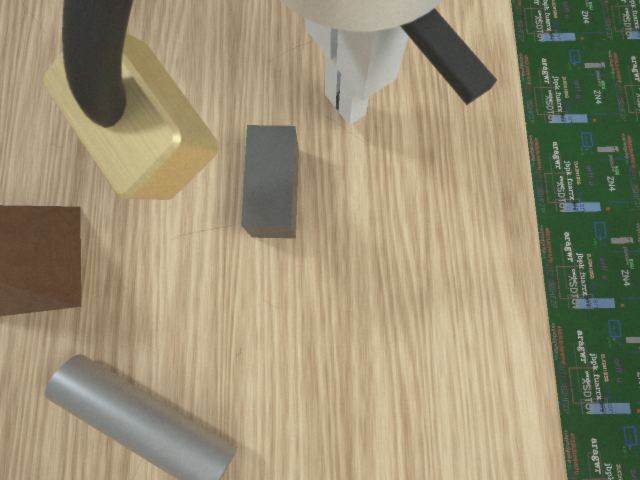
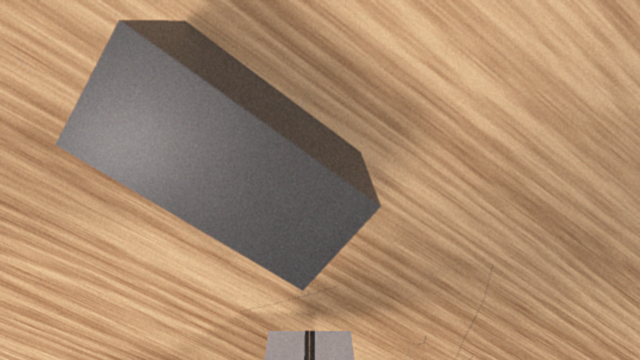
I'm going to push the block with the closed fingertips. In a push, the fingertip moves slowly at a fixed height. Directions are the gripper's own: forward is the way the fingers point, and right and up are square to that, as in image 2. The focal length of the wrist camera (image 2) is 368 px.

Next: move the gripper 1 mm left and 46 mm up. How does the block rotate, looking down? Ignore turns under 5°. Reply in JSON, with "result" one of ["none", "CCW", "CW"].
{"result": "CCW"}

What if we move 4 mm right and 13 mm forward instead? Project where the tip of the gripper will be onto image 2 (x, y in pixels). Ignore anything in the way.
(323, 313)
